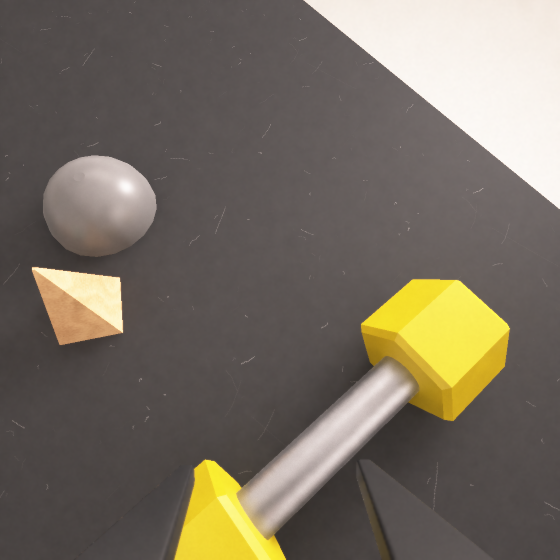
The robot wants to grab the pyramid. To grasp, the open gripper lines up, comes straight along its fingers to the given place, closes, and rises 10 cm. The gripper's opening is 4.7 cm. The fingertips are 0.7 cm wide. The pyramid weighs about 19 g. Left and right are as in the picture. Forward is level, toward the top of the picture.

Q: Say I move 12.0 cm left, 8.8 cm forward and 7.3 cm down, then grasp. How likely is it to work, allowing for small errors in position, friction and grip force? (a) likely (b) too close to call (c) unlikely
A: a

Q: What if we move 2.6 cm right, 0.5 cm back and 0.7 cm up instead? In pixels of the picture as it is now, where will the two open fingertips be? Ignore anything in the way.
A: (284, 497) and (458, 491)

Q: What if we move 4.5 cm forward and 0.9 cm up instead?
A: (201, 316) and (351, 312)

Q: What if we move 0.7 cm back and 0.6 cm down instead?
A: (196, 497) and (353, 492)
